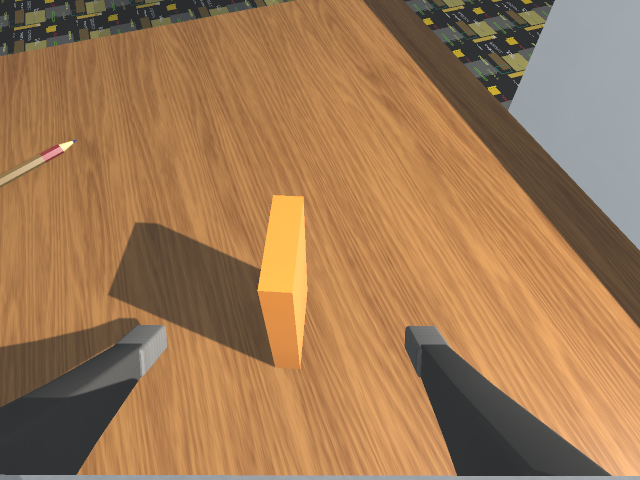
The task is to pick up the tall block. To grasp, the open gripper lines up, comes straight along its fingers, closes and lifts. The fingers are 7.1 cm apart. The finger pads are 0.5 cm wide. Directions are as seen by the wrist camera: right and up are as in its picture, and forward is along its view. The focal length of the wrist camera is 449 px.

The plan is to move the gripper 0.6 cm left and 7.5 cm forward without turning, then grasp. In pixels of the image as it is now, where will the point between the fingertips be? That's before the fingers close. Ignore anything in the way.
(284, 302)

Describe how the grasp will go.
It's held firmly, and lifts cleanly.
